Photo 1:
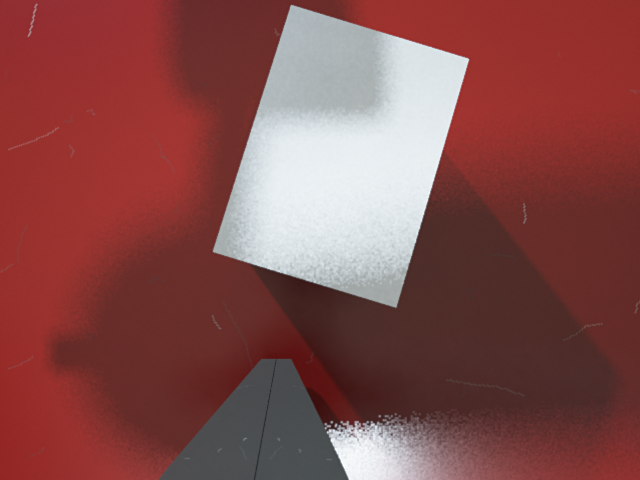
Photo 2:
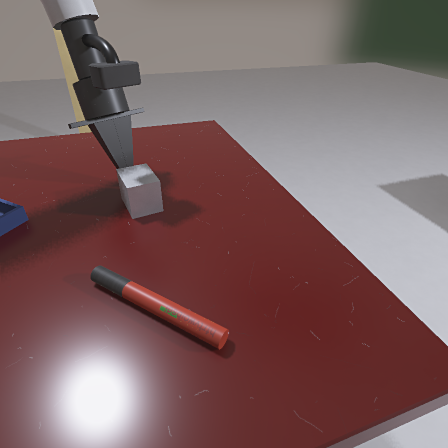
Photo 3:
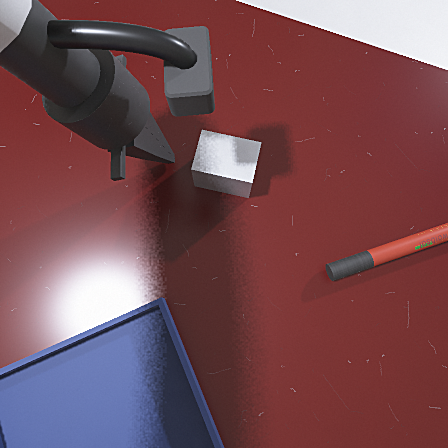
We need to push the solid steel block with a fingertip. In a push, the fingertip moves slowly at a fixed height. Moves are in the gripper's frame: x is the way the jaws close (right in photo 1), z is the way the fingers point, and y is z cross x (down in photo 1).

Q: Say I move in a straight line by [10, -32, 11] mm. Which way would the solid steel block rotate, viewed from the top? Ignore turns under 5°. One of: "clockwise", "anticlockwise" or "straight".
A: straight

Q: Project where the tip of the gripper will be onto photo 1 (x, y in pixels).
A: [314, 250]

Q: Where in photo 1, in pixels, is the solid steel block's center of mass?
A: [337, 173]

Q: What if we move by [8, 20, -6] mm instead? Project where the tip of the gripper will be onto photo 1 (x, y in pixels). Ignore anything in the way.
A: [301, 440]

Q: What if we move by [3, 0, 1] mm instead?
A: [287, 365]

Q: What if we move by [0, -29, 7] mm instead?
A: [277, 264]
